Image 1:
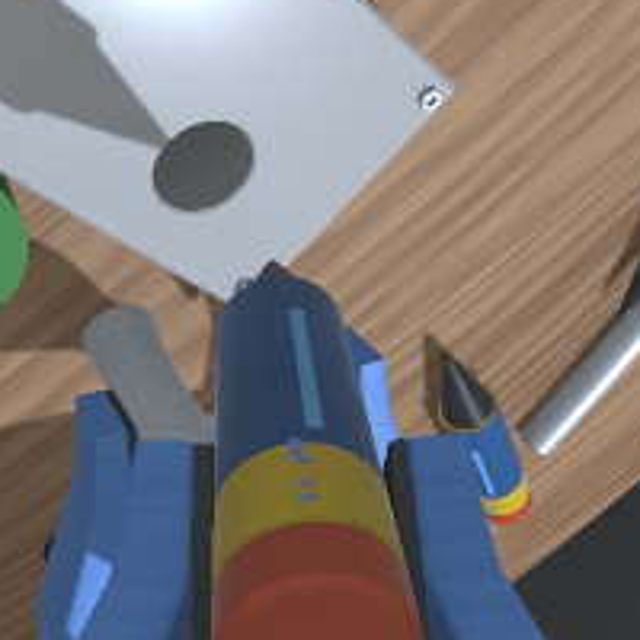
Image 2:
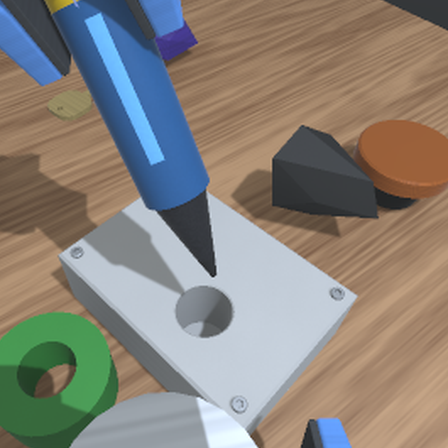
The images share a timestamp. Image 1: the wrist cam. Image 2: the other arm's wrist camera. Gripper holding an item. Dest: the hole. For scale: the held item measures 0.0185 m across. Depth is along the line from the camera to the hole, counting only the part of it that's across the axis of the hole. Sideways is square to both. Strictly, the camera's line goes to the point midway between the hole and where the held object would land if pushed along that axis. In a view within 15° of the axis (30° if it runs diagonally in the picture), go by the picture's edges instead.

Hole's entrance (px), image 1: (204, 168)
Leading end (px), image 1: (272, 265)
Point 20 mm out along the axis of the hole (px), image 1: (246, 232)
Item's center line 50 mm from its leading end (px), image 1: (288, 398)
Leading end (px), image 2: (213, 275)
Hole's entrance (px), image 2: (204, 309)
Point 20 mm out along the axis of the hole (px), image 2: (205, 278)
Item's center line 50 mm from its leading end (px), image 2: (144, 118)
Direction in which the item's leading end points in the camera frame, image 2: [0.36, 0.80, 0.47]
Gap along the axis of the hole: 26.6 mm
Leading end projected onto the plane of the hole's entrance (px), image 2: (210, 316)
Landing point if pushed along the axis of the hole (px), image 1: (214, 178)

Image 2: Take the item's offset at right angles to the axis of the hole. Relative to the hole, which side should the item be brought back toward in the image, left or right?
Left

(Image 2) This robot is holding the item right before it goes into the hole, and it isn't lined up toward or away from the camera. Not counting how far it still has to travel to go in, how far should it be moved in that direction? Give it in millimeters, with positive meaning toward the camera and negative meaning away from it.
-2.6 mm

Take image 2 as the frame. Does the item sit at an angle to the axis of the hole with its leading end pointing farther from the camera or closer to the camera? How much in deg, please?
Closer, 19°

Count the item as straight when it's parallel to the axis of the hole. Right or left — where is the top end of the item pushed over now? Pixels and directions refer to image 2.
It is pushed over to the left.

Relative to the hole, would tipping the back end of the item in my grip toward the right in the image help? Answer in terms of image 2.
Yes

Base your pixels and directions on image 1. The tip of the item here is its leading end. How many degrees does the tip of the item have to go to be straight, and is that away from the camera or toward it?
29°, toward the camera

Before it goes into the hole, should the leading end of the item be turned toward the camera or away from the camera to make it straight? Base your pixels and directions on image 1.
toward
